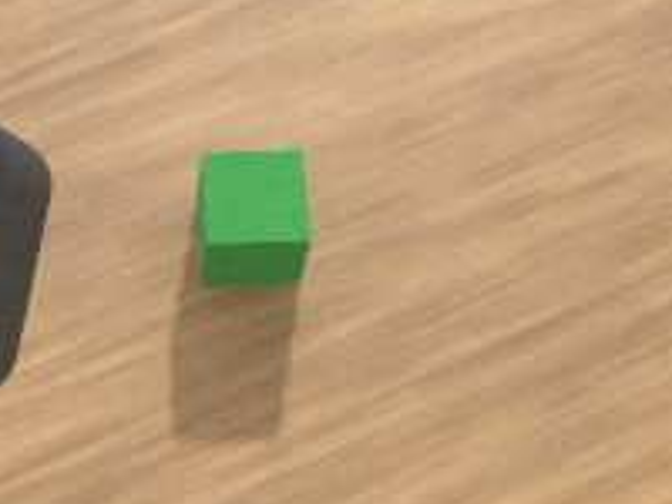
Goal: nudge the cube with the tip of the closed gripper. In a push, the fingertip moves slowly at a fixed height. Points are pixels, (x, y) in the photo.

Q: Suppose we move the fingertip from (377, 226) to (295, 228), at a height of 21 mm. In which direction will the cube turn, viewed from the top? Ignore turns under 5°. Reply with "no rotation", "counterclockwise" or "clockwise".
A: clockwise
